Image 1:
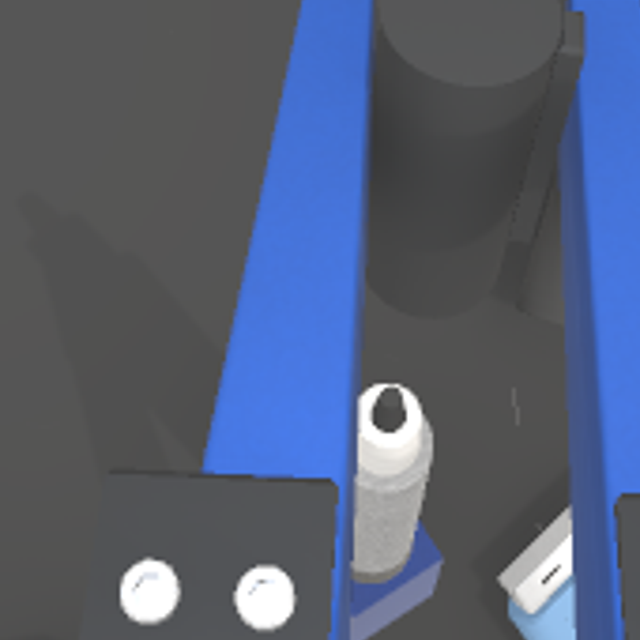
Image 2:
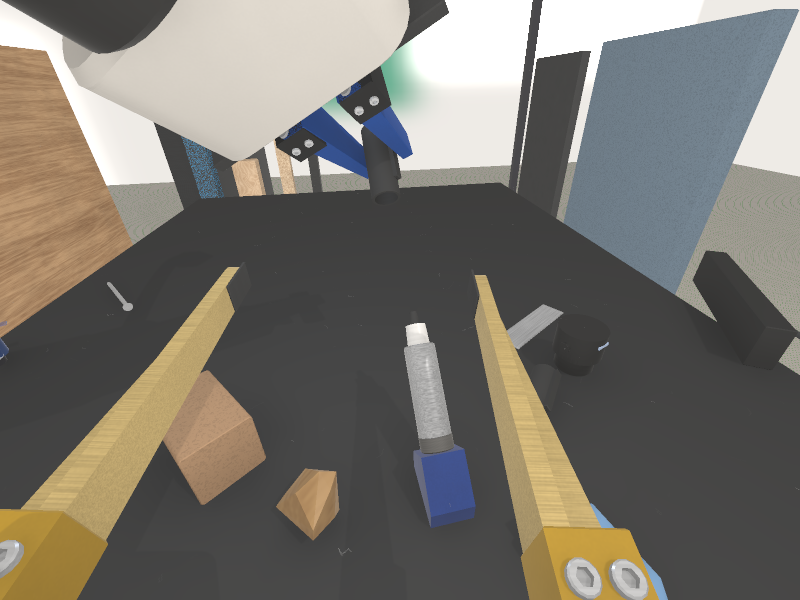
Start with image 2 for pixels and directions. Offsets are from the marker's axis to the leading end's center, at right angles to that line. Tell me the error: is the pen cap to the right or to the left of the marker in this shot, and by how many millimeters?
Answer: To the left, 3.5 millimeters
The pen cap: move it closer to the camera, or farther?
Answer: Farther
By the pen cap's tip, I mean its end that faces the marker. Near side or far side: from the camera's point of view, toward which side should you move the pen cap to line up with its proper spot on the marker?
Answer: Far side
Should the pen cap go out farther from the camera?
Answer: Yes
